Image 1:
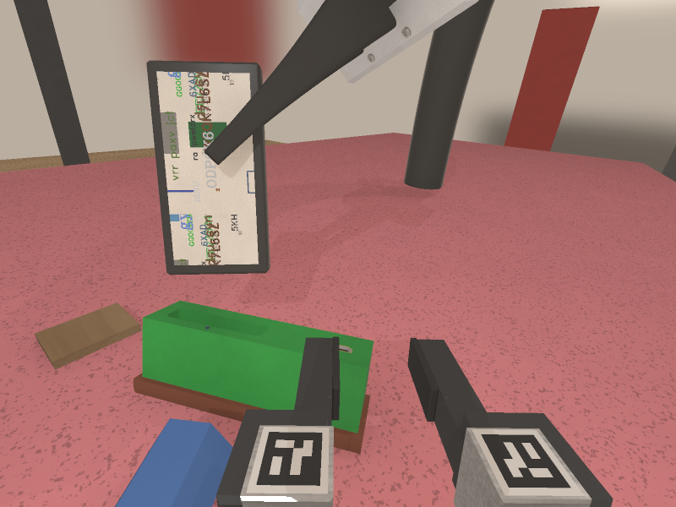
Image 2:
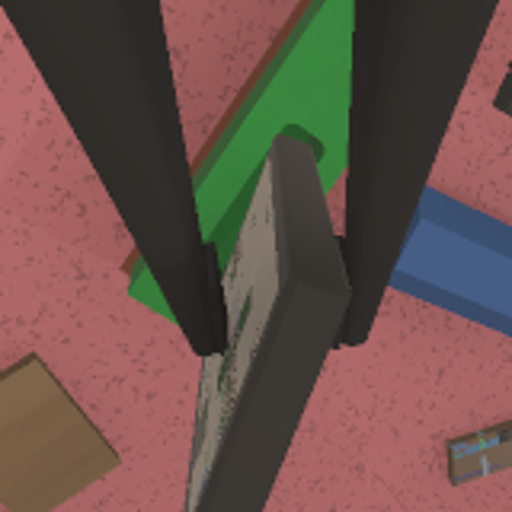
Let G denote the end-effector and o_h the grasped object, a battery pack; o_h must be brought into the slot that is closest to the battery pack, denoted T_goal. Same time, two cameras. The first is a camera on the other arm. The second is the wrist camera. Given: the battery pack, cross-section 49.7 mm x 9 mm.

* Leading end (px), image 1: (220, 272)
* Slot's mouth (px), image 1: (217, 321)
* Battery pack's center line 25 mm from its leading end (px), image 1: (216, 223)
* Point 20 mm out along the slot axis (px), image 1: (219, 284)
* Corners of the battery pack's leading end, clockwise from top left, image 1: (169, 274), (175, 272), (267, 270), (265, 273)
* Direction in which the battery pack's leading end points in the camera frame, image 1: [0.00, 0.99, 0.17]
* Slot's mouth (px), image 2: (250, 218)
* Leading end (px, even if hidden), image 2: (257, 238)
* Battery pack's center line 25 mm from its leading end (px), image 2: (258, 272)
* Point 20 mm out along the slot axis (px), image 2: (256, 232)
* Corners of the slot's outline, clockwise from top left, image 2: (289, 118), (329, 147), (213, 315), (172, 289)
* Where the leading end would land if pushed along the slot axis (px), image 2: (249, 219)
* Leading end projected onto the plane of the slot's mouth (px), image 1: (217, 321)

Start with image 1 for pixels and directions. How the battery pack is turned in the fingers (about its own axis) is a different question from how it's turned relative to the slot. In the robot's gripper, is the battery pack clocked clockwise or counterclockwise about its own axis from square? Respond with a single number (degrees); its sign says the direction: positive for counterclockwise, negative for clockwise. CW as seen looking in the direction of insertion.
-23

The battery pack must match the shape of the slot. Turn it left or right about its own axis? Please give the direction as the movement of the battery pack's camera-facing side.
Left

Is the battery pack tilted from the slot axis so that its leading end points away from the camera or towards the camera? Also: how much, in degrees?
4 degrees towards

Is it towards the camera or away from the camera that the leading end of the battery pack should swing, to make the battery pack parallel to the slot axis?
Away

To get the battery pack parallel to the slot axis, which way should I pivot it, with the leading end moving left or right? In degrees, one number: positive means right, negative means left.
-6

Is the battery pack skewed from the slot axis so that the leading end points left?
No

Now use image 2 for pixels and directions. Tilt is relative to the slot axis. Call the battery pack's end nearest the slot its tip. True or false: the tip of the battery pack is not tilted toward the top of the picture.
False

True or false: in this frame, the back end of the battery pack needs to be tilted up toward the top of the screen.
True
